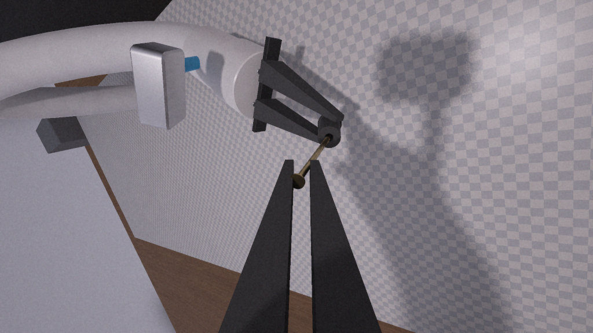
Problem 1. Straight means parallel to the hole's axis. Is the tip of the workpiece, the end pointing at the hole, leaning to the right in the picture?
Yes
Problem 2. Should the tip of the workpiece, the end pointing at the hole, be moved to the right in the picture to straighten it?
No
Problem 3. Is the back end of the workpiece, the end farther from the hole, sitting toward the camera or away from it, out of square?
Toward the camera
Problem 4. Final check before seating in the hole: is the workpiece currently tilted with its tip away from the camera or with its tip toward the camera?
It is tilted with its tip 7° away from the camera.
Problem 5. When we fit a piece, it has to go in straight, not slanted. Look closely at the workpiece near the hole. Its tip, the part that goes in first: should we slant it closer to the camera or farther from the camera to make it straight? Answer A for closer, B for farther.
A
